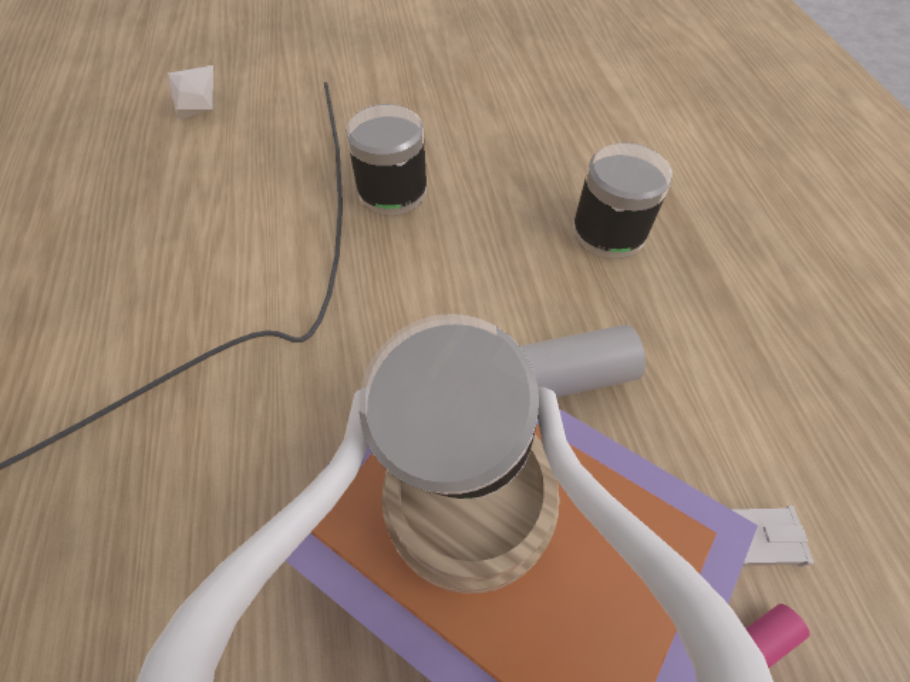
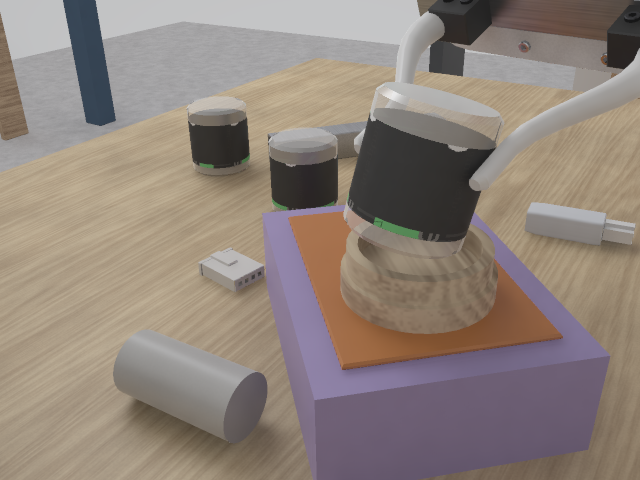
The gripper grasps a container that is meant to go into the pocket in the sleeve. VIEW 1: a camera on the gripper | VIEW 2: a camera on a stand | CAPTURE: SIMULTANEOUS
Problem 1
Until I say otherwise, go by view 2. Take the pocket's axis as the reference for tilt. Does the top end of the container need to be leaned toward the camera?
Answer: Yes
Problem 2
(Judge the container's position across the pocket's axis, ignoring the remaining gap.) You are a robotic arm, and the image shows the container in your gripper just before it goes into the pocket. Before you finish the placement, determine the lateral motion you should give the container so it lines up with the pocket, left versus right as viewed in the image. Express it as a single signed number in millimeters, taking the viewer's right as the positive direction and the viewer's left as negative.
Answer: +6.5 mm
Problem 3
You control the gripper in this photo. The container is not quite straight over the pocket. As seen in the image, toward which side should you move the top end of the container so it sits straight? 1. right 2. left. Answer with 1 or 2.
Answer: 2
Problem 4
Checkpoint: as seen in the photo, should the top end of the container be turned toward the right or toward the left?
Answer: left
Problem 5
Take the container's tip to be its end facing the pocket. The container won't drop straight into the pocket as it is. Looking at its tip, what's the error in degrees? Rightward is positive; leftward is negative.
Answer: -13°
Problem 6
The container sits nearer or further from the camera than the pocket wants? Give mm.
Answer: Nearer, 12.0 mm.
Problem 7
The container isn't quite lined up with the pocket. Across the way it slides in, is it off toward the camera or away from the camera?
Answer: toward
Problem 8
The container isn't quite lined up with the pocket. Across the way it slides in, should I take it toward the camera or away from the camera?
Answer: away
